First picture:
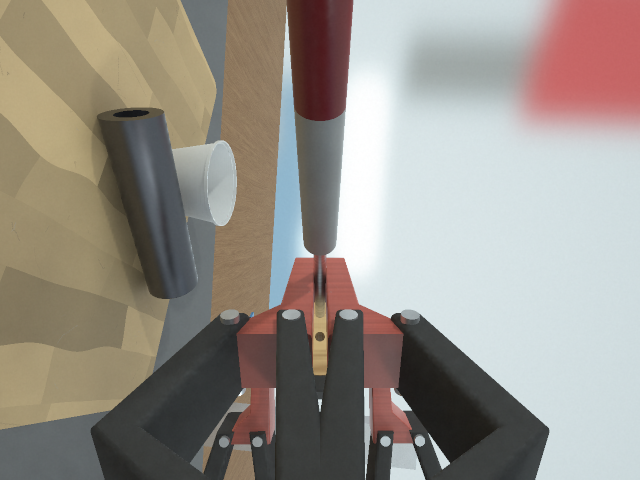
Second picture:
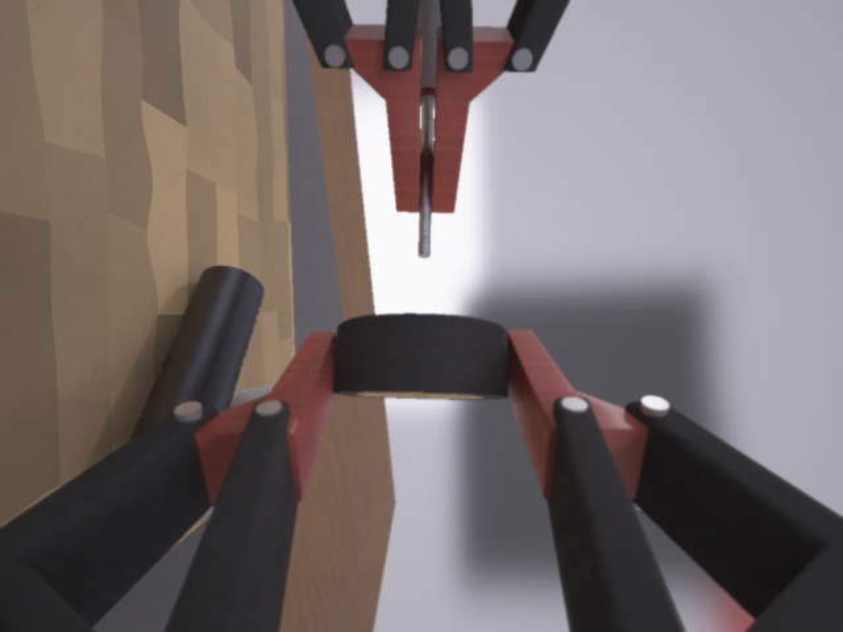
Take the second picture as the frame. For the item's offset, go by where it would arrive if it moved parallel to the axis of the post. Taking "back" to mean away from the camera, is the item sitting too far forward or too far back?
too far forward
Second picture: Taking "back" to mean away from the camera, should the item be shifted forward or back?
back
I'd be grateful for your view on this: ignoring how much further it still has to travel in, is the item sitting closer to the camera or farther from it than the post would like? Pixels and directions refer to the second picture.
closer
